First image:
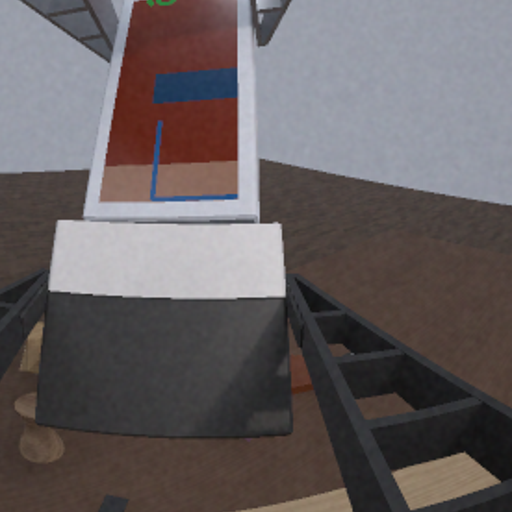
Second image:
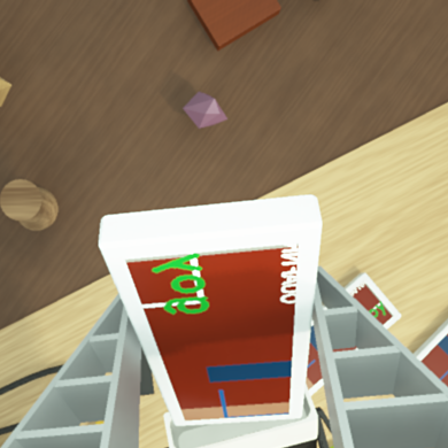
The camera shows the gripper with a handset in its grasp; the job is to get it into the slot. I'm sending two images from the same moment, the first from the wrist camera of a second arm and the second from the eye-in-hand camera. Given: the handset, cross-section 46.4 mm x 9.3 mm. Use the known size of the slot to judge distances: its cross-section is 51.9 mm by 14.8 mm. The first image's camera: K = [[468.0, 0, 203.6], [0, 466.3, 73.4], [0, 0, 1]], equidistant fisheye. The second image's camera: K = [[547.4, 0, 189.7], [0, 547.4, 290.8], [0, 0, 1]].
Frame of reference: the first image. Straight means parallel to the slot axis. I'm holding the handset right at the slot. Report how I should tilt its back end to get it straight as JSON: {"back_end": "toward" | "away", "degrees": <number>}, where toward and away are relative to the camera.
{"back_end": "away", "degrees": 3}

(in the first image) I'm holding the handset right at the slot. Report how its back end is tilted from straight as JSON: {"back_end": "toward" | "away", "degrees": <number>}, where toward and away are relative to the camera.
{"back_end": "toward", "degrees": 3}

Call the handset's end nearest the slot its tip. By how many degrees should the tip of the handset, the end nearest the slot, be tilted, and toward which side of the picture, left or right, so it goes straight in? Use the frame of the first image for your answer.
2° to the right

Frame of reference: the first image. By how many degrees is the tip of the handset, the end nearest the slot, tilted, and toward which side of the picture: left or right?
2° to the left

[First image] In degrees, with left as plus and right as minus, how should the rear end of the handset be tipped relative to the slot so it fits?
+2°

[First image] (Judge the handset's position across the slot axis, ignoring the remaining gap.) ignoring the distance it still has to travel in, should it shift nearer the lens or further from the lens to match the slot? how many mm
nearer the lens, 0.9 mm

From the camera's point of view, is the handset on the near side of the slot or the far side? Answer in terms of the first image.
The far side.

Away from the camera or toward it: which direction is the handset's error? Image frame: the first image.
Away from the camera.
